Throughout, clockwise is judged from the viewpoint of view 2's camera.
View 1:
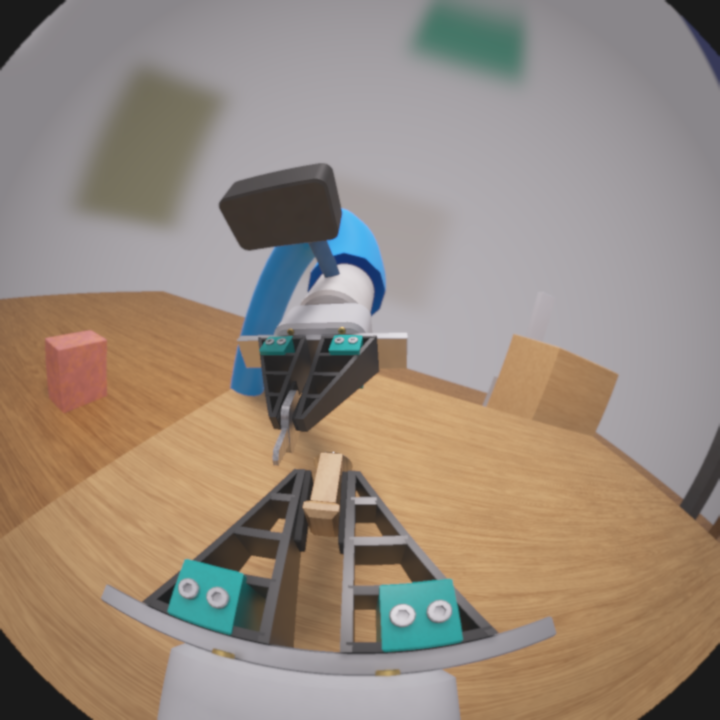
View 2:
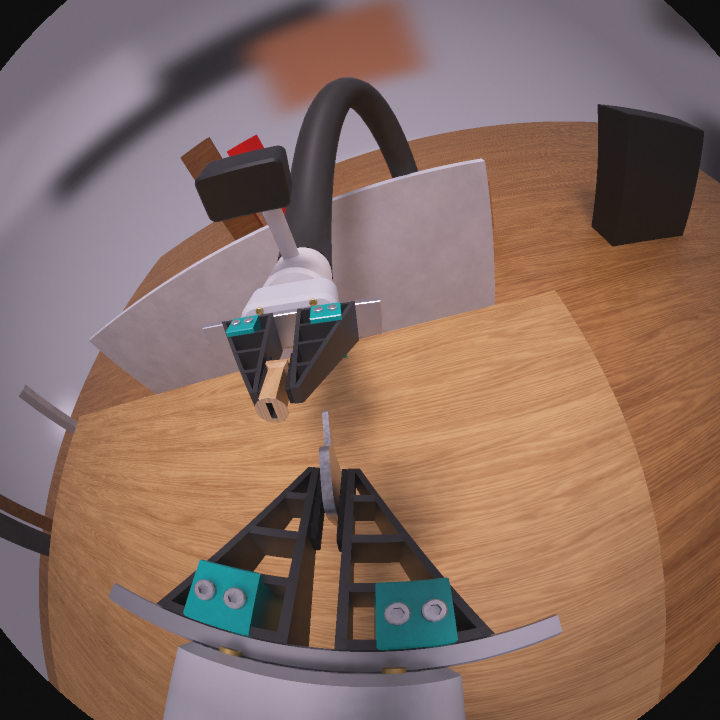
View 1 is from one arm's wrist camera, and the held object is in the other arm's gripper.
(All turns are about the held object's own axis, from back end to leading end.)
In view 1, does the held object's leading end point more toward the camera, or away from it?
toward
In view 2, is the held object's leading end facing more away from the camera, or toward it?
away
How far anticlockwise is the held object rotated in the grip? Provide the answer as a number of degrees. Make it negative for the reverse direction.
5
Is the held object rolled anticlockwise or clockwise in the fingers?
anticlockwise
